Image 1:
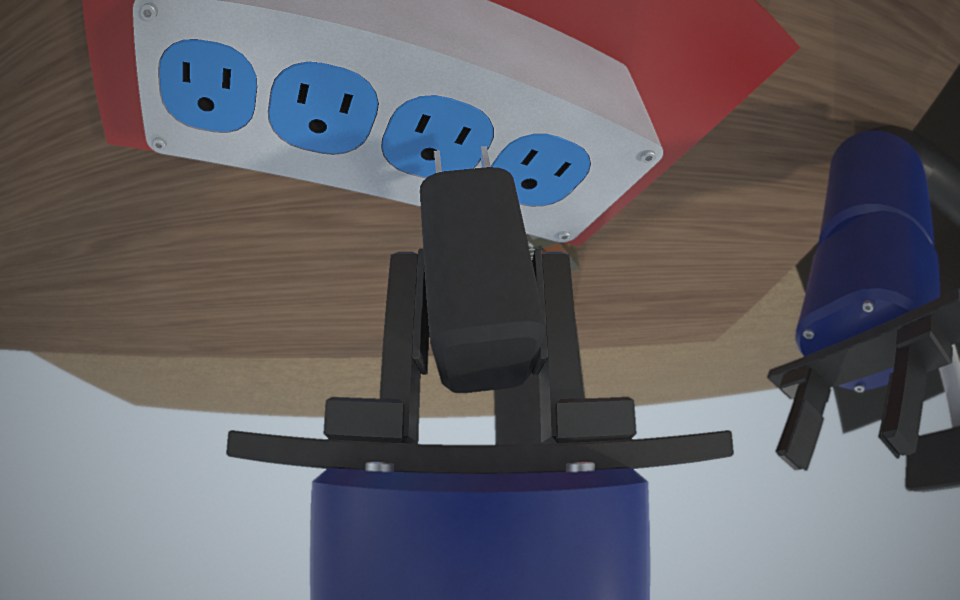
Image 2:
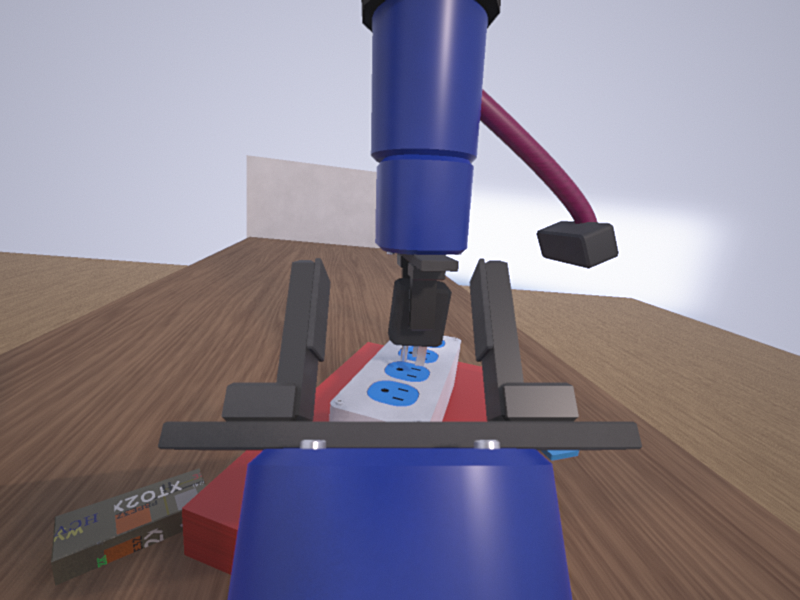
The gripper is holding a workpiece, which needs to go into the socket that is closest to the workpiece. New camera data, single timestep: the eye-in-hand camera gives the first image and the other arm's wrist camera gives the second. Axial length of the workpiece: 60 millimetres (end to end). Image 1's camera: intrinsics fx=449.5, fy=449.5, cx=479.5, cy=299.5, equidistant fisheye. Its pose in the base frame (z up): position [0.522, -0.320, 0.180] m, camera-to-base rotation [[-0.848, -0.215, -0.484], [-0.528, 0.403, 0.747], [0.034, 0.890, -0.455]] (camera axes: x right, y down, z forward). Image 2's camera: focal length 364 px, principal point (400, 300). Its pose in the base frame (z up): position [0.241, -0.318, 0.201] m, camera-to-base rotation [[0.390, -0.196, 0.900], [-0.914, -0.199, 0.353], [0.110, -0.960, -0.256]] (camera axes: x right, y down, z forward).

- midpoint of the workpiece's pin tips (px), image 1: (461, 168)
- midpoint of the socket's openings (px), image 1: (436, 141)
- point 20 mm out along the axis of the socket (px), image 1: (434, 190)
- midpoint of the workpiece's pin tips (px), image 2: (410, 360)
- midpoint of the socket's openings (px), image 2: (407, 371)
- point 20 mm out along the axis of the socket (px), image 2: (410, 346)
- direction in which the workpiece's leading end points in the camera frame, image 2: [-0.13, 0.93, 0.34]
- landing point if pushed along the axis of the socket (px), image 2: (409, 375)
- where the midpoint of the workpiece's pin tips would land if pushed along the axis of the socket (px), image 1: (461, 140)
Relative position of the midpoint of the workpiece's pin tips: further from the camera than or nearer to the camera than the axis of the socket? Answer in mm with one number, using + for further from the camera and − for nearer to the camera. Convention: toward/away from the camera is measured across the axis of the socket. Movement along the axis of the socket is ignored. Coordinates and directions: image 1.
-0.5
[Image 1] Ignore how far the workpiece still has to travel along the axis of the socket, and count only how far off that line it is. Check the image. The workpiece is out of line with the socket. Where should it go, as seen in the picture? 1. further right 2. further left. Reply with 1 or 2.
2
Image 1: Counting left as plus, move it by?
7.3 mm
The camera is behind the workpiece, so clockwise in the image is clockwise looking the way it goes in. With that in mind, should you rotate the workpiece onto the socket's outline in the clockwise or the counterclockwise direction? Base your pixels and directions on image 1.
Rotate it in the clockwise direction.
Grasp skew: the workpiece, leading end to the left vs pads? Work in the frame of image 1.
yes
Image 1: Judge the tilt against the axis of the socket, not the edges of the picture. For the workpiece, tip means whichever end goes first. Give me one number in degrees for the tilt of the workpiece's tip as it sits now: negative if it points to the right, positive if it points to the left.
+5.0°
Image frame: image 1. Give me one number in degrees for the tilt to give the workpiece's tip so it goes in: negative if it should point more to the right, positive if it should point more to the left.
-5.0°
